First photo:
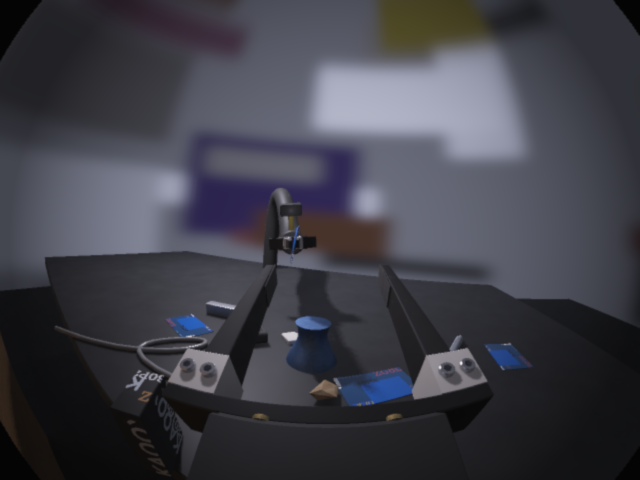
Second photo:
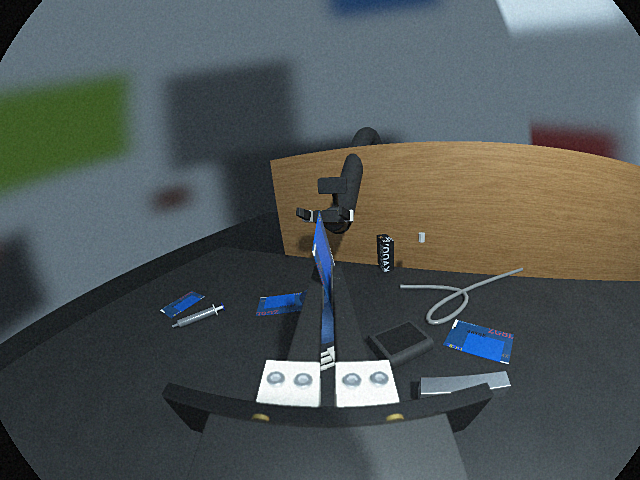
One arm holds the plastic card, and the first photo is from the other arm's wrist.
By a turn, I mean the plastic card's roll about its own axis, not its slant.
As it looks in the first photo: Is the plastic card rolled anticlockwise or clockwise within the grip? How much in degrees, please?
14.7° clockwise
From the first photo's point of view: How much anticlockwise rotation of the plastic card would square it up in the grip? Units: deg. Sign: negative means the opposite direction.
14.7
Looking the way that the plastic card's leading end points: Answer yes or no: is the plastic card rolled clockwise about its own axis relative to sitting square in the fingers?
No
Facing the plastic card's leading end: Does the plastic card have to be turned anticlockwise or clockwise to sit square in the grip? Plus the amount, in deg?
14.7° anticlockwise
